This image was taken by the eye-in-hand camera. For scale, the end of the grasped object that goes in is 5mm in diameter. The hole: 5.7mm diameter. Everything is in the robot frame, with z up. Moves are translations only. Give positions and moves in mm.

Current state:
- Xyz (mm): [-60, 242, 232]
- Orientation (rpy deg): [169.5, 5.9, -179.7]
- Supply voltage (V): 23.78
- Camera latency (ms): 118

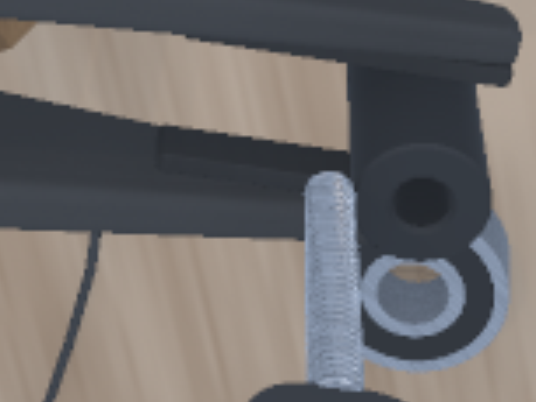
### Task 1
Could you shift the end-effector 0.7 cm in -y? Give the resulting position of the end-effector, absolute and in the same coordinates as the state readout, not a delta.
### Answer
[-60, 235, 232]
